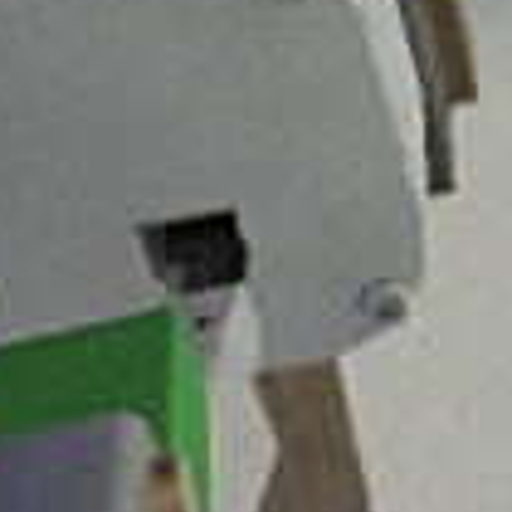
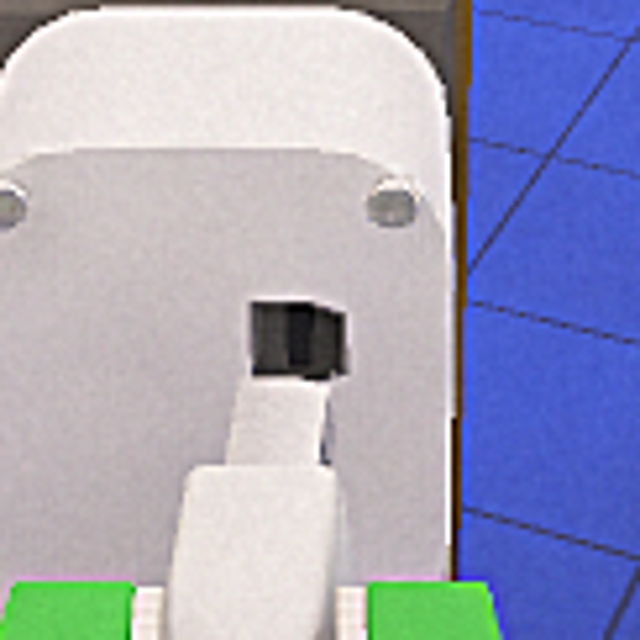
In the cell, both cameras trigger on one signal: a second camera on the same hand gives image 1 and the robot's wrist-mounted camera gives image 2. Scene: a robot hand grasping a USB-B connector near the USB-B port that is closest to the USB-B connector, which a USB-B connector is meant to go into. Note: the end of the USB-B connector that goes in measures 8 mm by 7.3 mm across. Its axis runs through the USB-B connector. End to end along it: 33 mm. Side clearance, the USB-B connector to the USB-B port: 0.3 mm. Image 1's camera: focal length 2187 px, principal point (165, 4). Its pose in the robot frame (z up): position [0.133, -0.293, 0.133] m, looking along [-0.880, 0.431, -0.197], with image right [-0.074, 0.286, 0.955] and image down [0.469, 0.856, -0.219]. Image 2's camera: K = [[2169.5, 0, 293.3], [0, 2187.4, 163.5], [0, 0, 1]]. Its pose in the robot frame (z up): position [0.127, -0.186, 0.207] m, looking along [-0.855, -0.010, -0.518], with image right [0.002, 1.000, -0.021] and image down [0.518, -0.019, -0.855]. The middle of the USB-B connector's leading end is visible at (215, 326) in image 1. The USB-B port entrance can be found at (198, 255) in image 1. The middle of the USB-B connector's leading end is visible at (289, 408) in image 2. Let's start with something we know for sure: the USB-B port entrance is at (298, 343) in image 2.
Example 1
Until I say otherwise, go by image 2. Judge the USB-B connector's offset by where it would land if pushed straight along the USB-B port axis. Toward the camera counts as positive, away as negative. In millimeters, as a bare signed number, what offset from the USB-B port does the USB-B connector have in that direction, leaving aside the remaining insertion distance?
2.5
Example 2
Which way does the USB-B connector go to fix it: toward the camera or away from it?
Away from the camera, 2.5 mm.
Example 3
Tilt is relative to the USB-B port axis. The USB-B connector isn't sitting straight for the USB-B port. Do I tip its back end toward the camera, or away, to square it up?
Toward
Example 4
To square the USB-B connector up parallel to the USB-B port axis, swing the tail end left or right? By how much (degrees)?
right, 3.6°
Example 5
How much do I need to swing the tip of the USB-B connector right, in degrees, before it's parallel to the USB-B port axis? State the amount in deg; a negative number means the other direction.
-3.6
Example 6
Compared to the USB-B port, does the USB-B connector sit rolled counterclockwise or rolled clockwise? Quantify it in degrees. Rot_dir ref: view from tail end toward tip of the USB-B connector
counterclockwise, 5.5°
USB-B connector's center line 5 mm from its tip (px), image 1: (201, 358)
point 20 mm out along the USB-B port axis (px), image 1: (181, 386)
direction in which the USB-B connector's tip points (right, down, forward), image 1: [0.26, -0.40, 0.88]
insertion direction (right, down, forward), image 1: [0.08, -0.44, 0.90]
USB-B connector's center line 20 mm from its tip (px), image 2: (262, 599)
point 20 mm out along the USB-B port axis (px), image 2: (290, 489)
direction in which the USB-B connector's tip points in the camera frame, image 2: [0.10, -0.65, 0.75]
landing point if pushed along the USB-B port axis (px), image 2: (294, 320)
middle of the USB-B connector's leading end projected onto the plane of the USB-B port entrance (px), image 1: (224, 246)
